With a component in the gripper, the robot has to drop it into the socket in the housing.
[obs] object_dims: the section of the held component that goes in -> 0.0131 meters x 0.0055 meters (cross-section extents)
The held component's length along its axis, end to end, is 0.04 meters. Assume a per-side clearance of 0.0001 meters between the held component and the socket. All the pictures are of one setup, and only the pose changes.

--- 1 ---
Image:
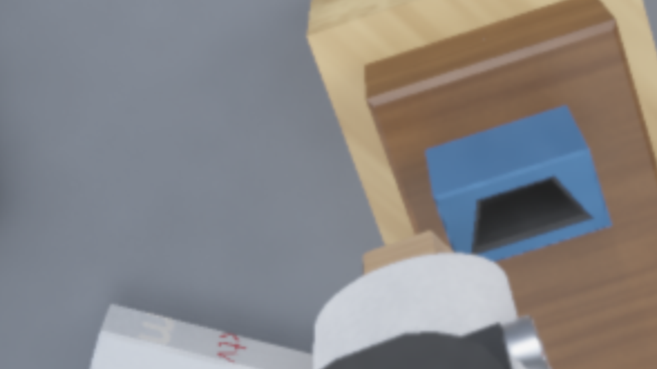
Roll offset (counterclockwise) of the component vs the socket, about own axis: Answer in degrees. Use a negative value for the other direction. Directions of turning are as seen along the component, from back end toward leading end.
2
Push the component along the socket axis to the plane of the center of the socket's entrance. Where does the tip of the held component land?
(404, 258)
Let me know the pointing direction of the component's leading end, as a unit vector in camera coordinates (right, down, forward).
[-0.04, -0.31, 0.95]

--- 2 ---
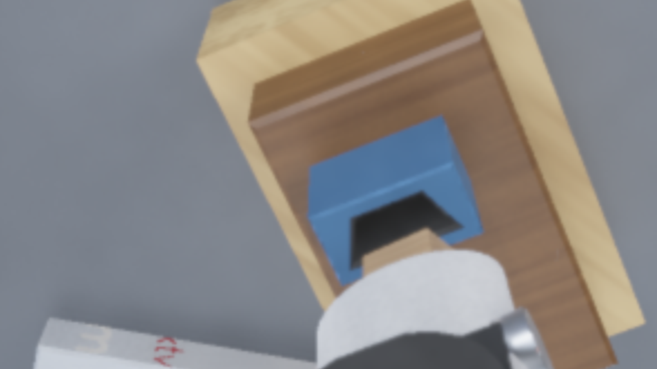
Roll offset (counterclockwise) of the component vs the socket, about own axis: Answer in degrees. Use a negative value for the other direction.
3
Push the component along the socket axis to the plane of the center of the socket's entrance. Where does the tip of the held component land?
(402, 240)
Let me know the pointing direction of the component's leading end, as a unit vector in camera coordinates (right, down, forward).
[-0.04, -0.31, 0.95]

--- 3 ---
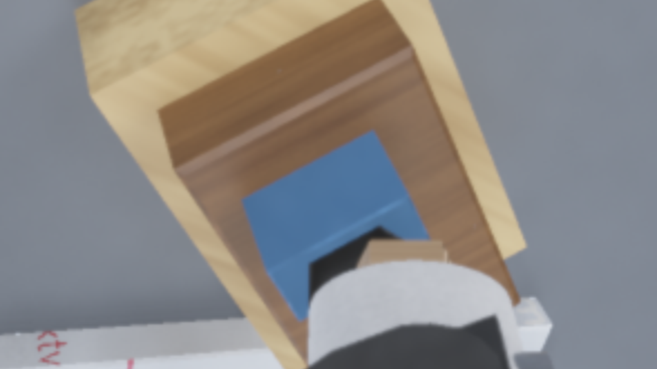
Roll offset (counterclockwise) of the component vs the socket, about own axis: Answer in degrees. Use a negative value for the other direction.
-23
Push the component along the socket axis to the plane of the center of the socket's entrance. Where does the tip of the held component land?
(394, 239)
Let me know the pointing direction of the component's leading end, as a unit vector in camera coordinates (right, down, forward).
[-0.04, -0.31, 0.95]

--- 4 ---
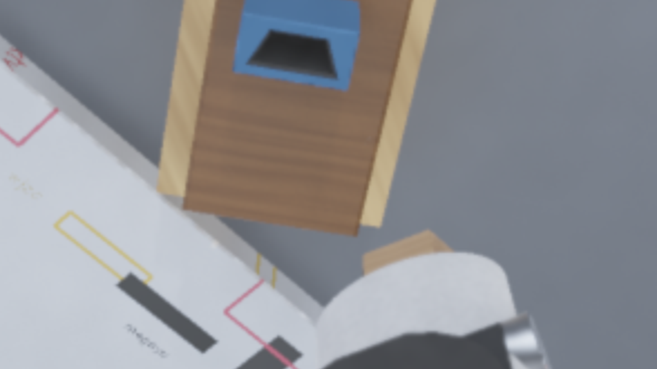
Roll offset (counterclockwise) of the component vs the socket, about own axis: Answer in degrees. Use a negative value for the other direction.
34
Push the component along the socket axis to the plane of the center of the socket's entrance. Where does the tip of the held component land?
(387, 75)
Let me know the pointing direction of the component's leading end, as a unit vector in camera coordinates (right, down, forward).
[-0.04, -0.31, 0.95]
